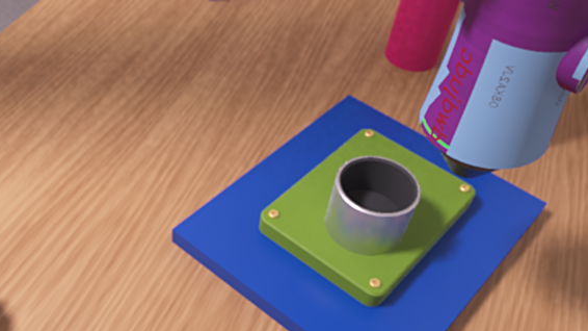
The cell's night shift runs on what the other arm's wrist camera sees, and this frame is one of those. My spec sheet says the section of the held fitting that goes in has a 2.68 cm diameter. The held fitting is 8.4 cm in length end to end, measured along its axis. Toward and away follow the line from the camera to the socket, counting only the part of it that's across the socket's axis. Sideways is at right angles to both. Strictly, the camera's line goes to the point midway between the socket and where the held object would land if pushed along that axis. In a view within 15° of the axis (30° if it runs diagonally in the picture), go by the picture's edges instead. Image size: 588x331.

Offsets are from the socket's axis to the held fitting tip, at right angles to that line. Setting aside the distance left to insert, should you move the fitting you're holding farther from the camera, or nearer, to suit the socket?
Farther
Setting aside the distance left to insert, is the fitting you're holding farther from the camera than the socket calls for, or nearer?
Nearer
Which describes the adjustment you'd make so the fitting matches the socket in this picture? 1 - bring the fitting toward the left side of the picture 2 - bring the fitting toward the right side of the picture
1
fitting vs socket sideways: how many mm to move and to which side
26.9 mm, left
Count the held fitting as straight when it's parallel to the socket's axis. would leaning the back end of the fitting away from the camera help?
yes
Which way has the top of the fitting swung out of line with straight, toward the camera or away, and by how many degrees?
Toward the camera, 1.8°
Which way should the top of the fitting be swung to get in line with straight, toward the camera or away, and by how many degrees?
Away from the camera, 1.8°
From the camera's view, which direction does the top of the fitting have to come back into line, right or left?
Right
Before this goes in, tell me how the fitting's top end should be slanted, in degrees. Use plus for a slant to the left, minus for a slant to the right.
-2.6°
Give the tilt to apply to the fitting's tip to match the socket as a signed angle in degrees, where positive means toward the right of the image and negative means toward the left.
-2.6°
